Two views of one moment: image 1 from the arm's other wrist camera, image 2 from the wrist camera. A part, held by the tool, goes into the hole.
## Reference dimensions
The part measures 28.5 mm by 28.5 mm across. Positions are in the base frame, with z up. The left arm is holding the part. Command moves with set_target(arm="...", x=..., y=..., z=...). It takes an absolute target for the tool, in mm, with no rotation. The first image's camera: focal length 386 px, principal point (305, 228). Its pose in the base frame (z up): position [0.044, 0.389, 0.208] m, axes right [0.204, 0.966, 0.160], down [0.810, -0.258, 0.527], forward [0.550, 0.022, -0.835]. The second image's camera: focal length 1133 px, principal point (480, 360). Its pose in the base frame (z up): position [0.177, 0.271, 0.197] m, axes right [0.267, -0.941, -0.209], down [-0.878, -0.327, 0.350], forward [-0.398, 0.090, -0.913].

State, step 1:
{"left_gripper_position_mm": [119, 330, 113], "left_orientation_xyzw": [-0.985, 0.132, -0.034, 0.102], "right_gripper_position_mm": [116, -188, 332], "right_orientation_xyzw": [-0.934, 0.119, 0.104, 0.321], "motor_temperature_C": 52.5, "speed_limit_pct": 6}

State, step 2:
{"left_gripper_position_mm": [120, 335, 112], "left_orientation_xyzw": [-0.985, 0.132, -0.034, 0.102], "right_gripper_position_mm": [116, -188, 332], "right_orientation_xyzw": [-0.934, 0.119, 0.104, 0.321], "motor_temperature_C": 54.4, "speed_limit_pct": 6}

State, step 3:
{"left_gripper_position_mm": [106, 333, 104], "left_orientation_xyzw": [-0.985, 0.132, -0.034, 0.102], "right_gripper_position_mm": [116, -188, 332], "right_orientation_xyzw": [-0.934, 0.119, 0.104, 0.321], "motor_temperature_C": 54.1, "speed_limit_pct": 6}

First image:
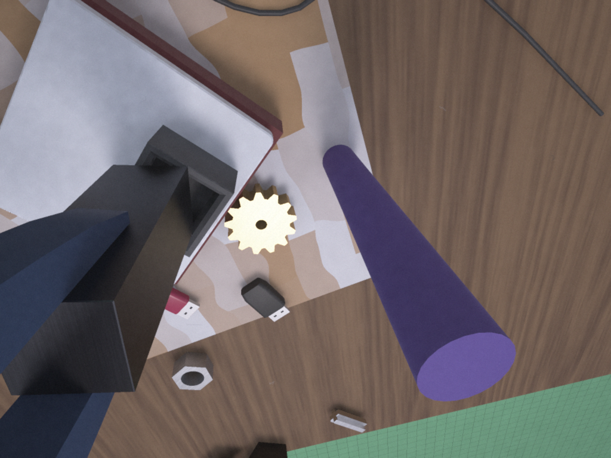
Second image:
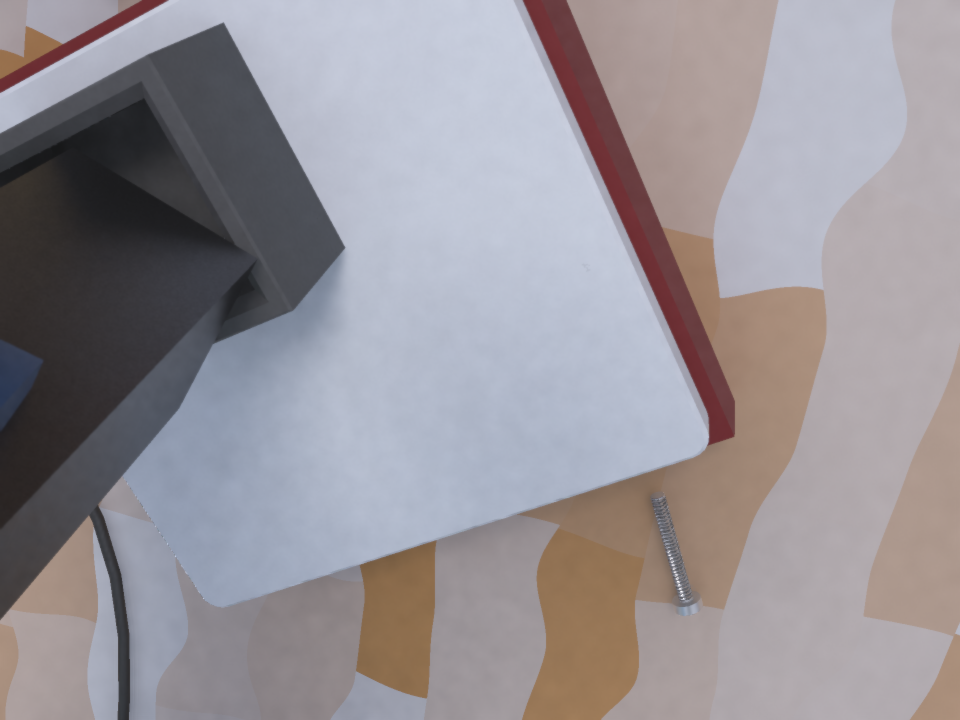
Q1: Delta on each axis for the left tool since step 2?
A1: [-14, -2, -8]
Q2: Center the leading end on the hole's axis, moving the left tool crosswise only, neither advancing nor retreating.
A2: set_target(arm="left", x=111, y=337, z=105)
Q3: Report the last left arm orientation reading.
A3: [-0.985, 0.132, -0.034, 0.102]
